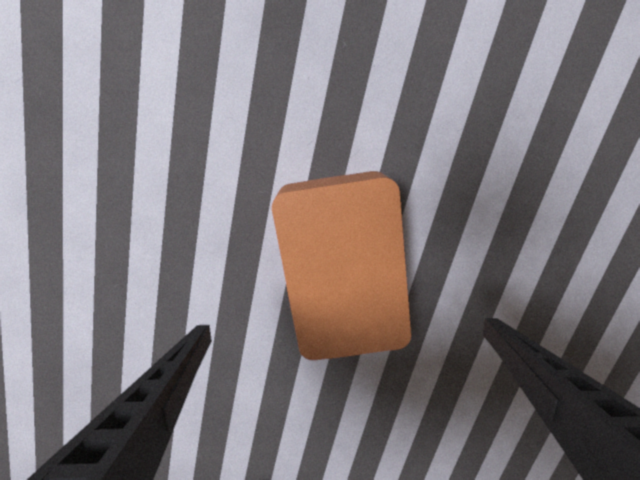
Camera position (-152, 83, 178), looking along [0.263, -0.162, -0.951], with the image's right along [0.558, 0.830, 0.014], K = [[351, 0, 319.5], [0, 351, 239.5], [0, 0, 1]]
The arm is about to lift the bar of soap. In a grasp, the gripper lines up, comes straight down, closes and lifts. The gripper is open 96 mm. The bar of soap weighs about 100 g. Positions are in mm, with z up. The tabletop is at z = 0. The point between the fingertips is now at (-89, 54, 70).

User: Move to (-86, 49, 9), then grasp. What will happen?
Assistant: It's held firmly, and lifts cleanly.
